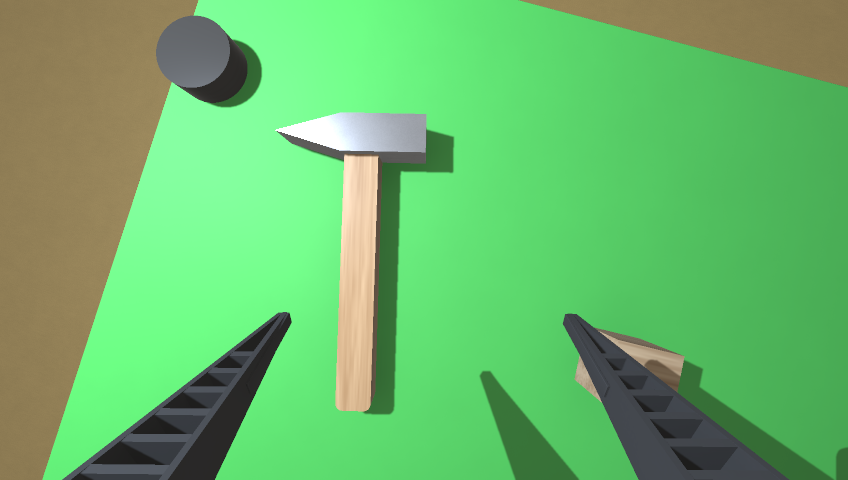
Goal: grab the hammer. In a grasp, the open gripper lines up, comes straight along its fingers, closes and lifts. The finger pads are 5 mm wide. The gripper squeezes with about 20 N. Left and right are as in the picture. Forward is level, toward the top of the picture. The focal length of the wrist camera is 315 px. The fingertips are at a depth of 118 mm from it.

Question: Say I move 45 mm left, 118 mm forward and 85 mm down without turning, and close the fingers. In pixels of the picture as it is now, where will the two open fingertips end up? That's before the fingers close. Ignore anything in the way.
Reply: (282, 111) and (436, 111)

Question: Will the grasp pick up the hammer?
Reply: No.
